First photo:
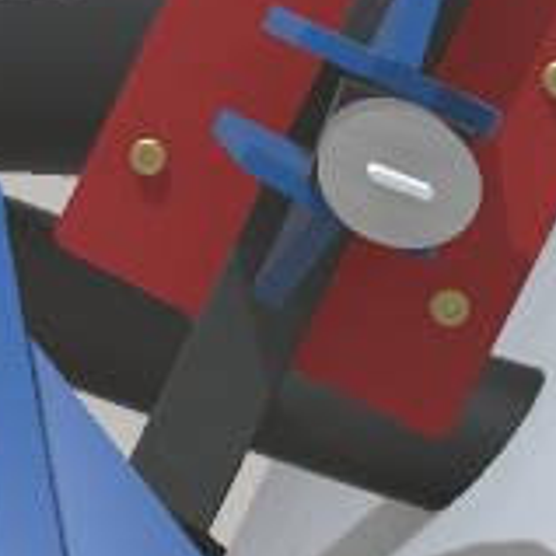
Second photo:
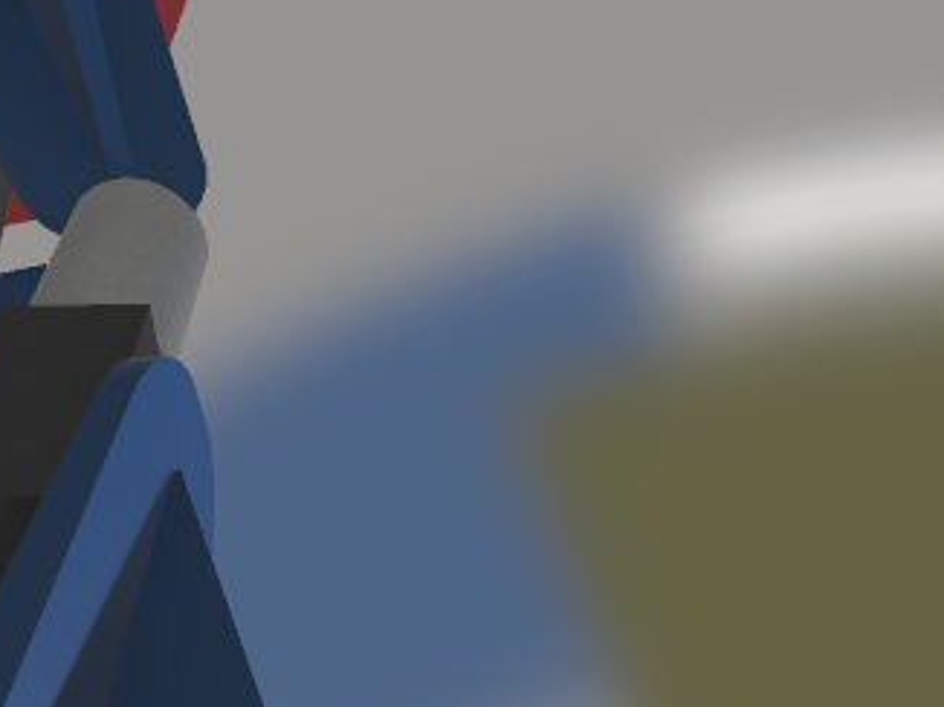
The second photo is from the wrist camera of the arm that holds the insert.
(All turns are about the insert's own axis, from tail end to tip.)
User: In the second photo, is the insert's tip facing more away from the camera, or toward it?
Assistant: away
